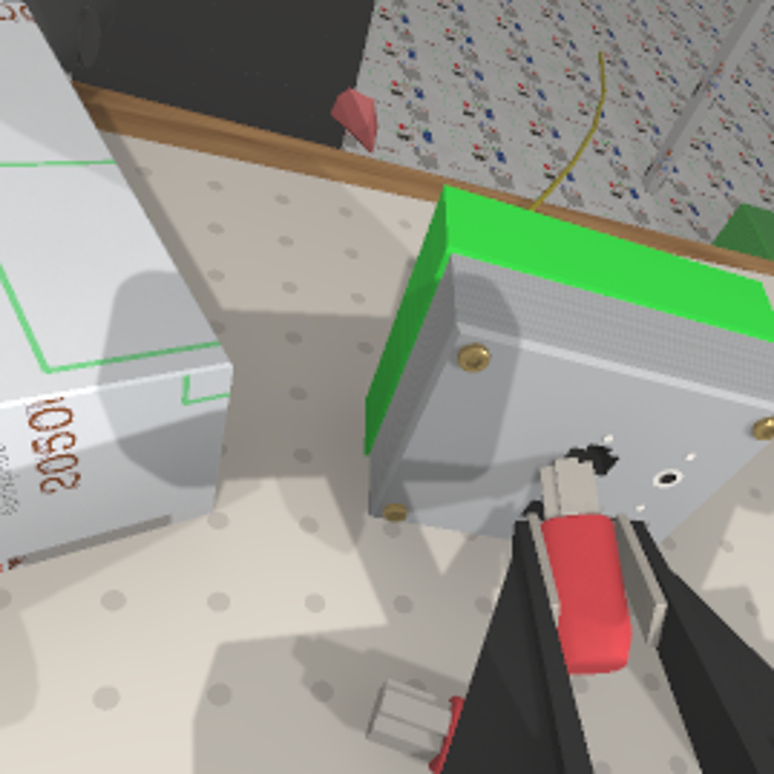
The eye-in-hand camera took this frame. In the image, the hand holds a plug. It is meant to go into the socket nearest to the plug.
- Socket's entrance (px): (588, 462)
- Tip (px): (565, 472)
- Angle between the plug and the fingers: 27°
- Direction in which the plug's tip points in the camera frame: [-0.02, -0.87, 0.50]
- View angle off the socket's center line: 52°
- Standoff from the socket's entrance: 1.6 mm
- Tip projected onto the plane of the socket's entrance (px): (564, 466)
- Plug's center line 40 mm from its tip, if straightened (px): (590, 630)

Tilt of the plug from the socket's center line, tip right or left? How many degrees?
Right, 1°

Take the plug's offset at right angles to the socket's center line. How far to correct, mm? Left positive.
-5.3 mm

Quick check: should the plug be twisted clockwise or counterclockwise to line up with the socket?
clockwise

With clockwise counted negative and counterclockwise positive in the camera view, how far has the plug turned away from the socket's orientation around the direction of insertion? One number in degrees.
+28°
